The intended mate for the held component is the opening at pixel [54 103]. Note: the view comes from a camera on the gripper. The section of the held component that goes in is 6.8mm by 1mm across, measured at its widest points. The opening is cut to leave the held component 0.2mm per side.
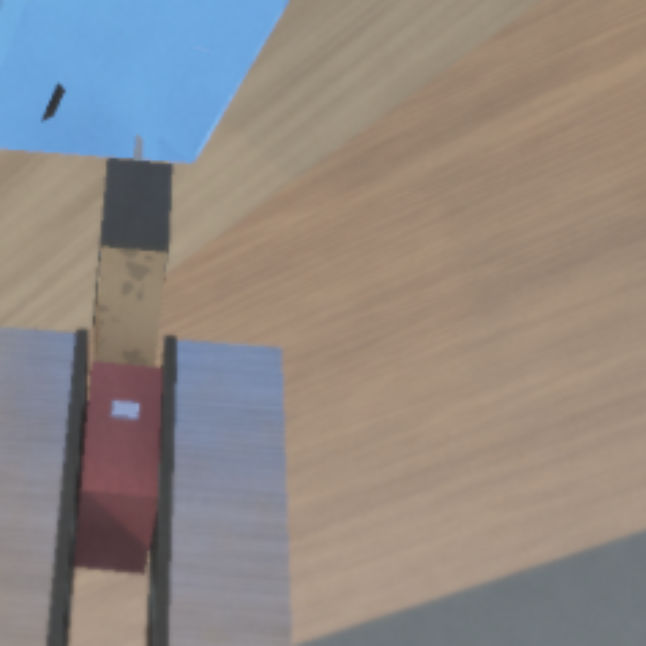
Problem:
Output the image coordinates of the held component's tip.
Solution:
(137, 152)
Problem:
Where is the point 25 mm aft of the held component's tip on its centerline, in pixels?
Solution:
(128, 310)
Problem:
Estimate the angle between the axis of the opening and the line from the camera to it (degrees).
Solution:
50.3
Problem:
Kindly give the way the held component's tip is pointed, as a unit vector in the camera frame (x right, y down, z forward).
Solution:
[0.10, -0.72, 0.69]
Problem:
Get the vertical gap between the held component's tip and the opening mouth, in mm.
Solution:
3.3
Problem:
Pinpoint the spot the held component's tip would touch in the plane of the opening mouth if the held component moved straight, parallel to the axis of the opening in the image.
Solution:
(133, 132)
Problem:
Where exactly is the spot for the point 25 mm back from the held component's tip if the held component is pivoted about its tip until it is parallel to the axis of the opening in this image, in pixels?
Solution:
(177, 324)
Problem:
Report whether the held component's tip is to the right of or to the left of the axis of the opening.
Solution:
right
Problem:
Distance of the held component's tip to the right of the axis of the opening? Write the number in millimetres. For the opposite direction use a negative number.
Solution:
8.8
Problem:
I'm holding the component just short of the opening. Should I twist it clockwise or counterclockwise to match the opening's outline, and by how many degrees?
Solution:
Clockwise, 14.6 degrees.
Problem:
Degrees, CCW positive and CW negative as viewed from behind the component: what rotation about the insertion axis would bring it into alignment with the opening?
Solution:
-14.6°
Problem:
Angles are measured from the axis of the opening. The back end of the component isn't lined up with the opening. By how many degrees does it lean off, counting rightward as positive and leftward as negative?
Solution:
-11.8°
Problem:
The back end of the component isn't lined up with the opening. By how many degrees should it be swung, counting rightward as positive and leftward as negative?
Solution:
+11.8°
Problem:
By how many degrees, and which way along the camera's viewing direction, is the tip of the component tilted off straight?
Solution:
8.9° away from the camera
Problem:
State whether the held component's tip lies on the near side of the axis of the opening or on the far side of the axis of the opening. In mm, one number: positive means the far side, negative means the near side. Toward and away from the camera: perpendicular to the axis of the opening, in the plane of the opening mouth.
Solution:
8.8
